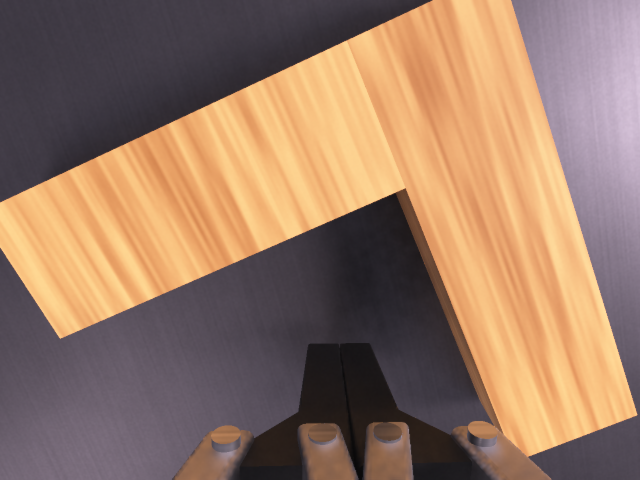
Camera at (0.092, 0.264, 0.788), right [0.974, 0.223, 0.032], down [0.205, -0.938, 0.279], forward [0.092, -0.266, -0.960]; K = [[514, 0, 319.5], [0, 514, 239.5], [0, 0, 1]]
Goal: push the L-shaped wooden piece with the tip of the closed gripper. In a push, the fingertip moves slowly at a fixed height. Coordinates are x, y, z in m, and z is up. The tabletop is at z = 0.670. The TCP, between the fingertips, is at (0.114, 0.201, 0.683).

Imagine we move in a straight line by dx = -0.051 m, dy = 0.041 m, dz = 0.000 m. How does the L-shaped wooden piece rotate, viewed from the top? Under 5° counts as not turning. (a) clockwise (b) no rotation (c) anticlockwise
a

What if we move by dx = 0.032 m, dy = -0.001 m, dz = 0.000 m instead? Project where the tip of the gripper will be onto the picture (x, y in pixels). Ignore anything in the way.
(468, 414)
